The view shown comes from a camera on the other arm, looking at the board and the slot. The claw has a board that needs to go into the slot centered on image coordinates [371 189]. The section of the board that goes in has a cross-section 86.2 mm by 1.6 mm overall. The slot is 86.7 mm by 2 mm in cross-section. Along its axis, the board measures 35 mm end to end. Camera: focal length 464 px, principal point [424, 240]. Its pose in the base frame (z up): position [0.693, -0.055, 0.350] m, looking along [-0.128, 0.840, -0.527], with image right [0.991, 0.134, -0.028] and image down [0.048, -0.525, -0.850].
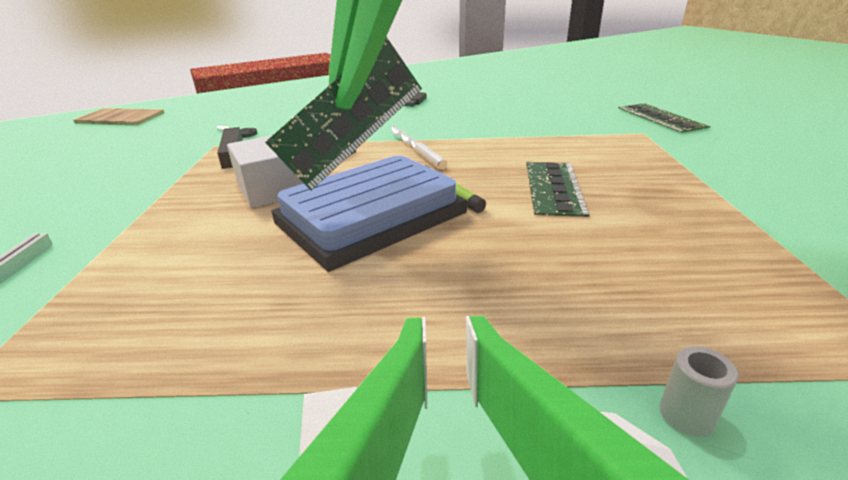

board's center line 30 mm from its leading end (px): [332, 95]
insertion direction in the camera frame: [0.03, 0.85, 0.53]
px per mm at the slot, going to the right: 1.6
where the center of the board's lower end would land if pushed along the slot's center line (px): [373, 198]
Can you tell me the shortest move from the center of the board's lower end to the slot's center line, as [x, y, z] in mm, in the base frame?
[-3.8, 12.0, 0.0]
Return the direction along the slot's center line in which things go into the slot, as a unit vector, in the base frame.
[0.00, 0.00, -1.00]
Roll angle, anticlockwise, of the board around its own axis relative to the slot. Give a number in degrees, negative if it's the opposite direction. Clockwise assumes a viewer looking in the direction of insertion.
-9
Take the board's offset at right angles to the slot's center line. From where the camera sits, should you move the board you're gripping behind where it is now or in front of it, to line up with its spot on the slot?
Behind
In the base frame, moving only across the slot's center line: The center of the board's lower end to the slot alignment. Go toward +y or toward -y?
+y
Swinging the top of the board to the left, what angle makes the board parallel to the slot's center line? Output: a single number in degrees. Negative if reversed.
-33
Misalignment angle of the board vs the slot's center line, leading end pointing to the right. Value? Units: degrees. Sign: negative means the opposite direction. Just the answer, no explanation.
33
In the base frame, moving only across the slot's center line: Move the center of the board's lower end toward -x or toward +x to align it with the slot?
-x
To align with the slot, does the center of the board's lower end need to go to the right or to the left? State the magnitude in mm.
left, 0.4 mm
